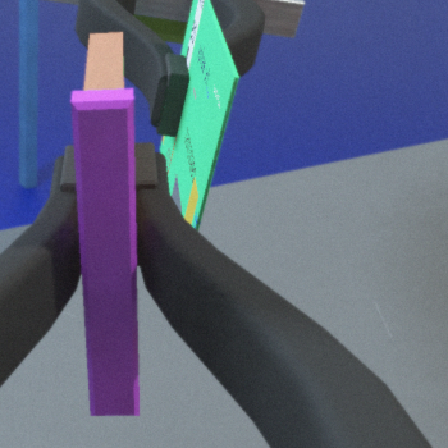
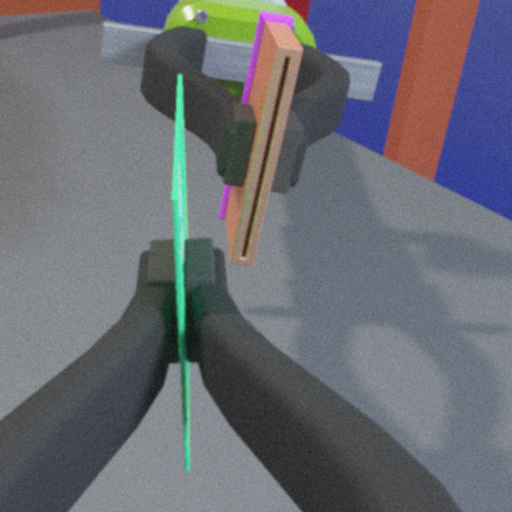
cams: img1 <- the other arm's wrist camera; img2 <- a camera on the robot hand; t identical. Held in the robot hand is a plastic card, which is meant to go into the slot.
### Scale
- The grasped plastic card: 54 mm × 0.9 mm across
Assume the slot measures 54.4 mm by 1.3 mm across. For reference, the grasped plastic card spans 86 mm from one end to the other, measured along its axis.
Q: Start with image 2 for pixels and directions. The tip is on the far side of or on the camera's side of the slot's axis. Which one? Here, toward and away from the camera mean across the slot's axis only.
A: Far side

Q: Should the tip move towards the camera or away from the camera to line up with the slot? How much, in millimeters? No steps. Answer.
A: Towards, 0.9 mm

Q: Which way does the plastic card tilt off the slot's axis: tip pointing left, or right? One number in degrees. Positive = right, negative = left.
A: 0

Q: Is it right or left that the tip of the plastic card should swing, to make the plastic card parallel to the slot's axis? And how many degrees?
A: 0 degrees

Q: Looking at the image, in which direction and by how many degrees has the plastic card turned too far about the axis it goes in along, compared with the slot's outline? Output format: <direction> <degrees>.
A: counterclockwise 12

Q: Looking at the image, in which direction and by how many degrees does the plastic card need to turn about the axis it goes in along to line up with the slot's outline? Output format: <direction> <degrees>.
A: clockwise 12

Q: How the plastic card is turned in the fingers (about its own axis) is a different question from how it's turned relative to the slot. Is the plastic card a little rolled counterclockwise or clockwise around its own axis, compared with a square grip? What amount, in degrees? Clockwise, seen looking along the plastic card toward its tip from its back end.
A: 0 degrees

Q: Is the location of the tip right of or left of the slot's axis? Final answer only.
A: Left

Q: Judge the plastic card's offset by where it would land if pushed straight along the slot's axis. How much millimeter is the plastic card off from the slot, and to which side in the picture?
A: 21.0 mm to the left
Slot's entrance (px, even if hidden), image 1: [111, 171]
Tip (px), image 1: [205, 197]
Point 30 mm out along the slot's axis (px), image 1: [112, 118]
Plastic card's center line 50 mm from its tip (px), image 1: [188, 111]
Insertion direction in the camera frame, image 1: [-0.08, 0.51, -0.85]
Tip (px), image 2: [184, 178]
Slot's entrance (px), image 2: [264, 164]
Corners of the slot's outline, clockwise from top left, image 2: [284, 61], [289, 62], [246, 255], [241, 254]
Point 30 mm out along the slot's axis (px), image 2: [275, 206]
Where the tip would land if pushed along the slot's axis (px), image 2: [184, 178]
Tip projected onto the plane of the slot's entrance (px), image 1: [205, 198]
